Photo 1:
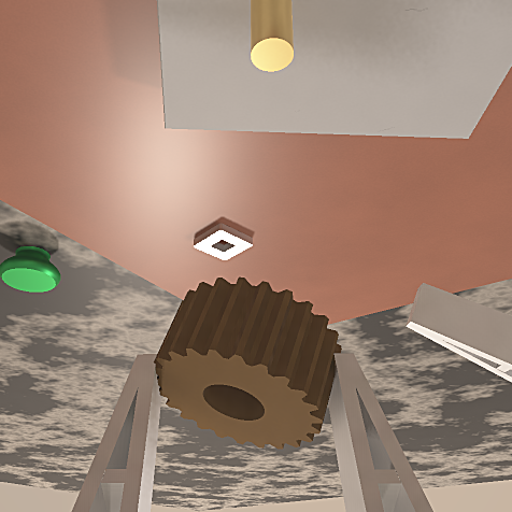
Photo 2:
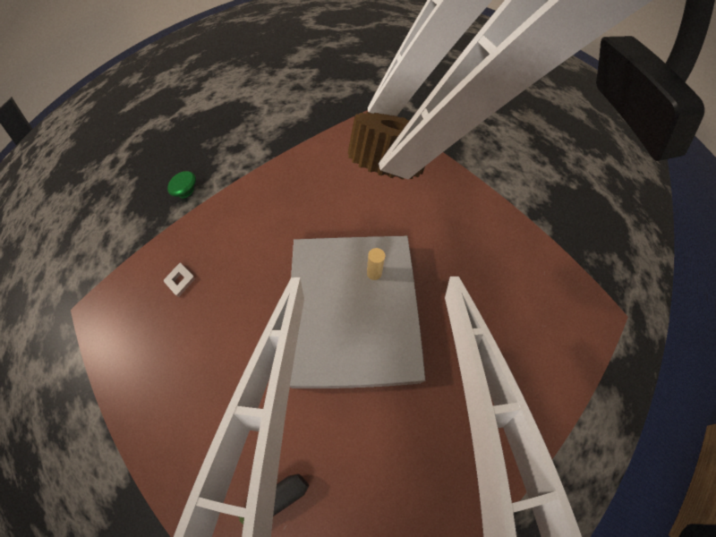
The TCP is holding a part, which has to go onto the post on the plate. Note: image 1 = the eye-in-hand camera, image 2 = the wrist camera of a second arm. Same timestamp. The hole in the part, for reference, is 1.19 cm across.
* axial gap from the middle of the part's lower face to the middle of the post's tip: 73.1 mm
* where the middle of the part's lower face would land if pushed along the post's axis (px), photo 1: (256, 55)
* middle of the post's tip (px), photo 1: (272, 55)
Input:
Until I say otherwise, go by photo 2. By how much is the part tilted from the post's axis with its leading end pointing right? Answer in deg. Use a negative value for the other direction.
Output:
-7.5
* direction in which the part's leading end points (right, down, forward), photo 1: [0.33, -0.77, 0.55]
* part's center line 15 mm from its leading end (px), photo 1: (235, 397)
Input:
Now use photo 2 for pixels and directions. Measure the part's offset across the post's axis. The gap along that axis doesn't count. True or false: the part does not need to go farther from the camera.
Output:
True
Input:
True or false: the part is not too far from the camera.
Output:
False
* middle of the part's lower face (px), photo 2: (386, 160)
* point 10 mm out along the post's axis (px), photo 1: (272, 87)
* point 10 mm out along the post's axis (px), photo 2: (377, 246)
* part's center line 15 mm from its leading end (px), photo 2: (394, 127)
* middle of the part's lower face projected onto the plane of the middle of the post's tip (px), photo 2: (375, 250)
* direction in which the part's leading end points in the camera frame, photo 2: [-0.18, 0.72, 0.66]
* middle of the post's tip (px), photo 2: (376, 255)
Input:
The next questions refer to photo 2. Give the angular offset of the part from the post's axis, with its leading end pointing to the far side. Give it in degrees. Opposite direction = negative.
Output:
-19.7
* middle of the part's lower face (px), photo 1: (258, 333)
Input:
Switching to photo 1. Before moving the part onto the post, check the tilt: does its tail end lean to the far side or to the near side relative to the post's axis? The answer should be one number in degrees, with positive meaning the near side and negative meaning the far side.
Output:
+13.3
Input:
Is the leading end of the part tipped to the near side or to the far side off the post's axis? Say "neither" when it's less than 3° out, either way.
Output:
far side
